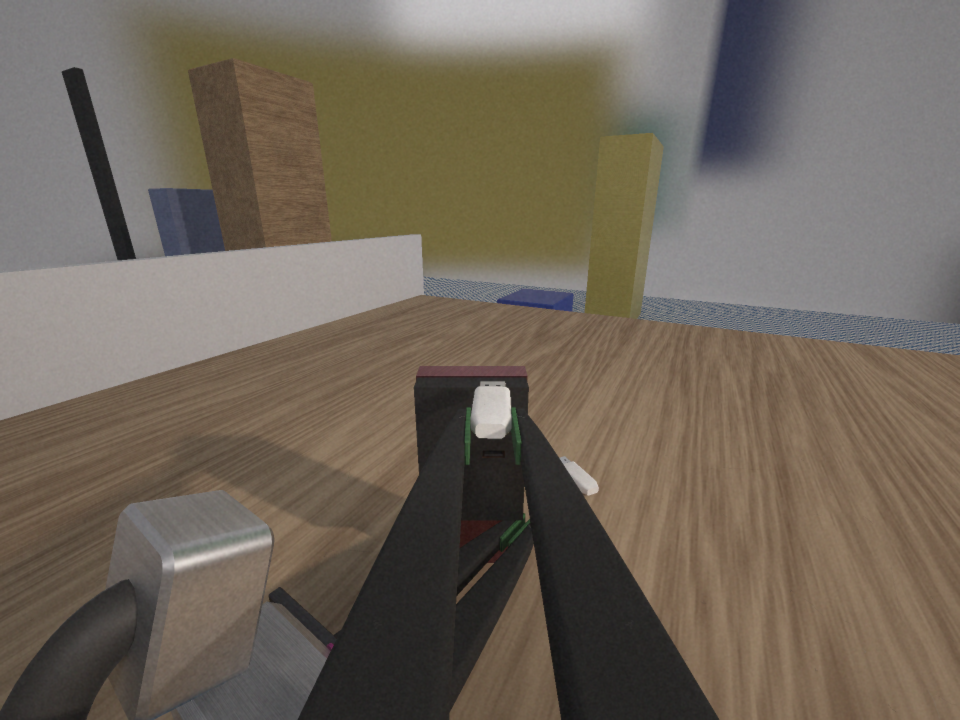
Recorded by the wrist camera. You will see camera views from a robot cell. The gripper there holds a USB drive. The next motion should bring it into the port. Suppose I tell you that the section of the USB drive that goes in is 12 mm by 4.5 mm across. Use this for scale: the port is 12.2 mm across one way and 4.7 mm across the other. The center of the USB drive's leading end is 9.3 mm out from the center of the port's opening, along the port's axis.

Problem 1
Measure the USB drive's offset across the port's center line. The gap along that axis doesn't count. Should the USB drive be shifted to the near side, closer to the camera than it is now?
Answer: No

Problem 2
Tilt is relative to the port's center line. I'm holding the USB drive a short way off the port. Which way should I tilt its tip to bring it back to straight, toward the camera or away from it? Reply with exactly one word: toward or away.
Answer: toward

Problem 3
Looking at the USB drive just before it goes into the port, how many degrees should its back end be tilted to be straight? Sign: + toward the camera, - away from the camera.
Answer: -3°
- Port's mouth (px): (493, 454)
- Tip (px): (492, 385)
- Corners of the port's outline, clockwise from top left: (482, 450), (504, 450), (504, 458), (482, 458)
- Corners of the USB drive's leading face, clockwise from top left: (480, 381), (505, 381), (505, 390), (480, 389)
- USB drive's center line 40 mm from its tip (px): (490, 421)
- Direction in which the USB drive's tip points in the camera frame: [0.05, -0.29, 0.95]
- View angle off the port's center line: 33°
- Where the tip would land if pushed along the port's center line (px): (492, 378)
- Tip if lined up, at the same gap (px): (494, 464)
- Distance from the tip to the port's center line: 44.9 mm
